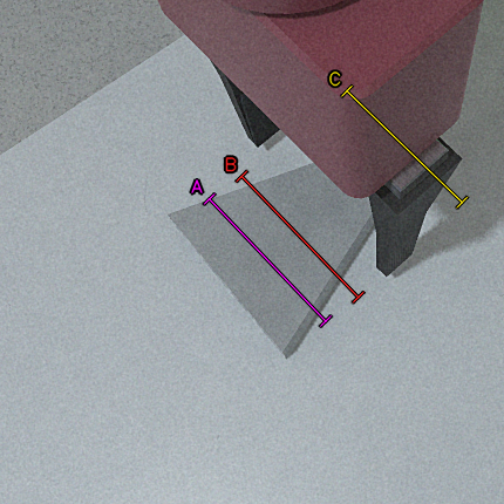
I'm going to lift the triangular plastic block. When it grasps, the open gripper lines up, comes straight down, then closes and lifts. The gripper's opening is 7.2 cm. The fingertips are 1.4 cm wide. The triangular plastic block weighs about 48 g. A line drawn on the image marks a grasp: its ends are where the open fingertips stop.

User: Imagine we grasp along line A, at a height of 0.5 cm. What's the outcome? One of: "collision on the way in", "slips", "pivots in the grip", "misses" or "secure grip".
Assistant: secure grip
